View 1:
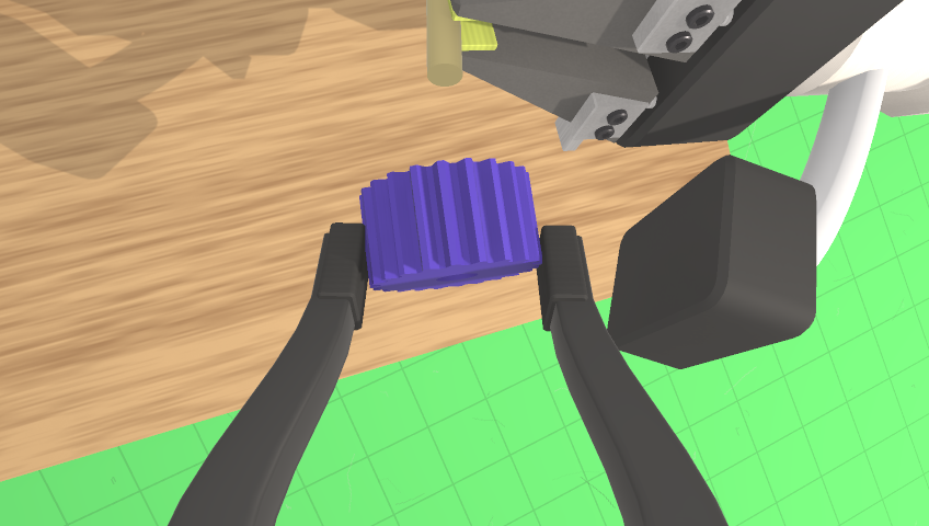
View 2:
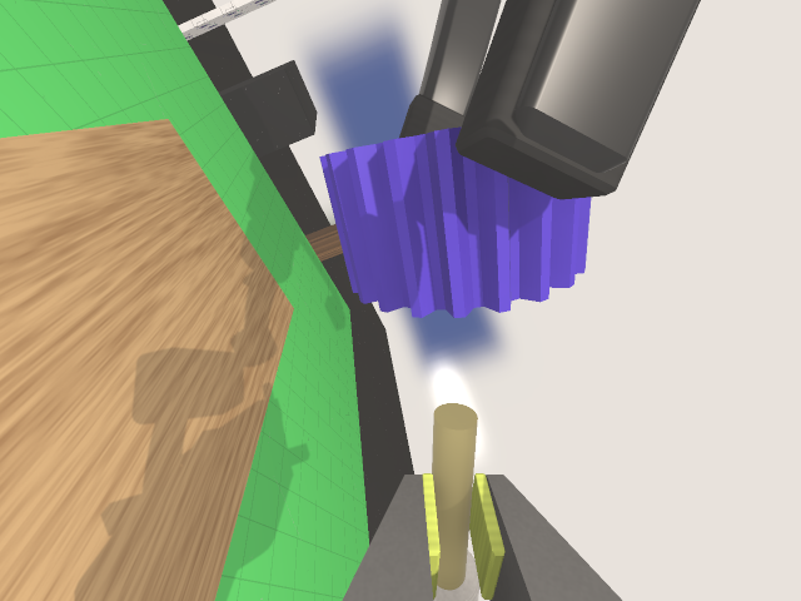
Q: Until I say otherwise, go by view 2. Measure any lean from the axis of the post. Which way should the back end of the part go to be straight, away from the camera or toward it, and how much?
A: Away from the camera, 10 degrees.
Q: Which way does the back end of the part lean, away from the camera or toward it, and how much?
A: Toward the camera, 10 degrees.
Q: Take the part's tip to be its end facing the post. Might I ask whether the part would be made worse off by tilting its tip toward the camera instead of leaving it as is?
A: No
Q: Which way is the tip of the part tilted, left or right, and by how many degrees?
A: Right, 7 degrees
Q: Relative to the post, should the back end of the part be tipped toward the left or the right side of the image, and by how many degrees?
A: Toward the right side, 7 degrees
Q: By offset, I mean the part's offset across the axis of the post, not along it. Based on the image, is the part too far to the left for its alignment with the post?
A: Yes
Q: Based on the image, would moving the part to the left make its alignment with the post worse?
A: Yes
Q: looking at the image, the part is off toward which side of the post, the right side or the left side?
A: the left side
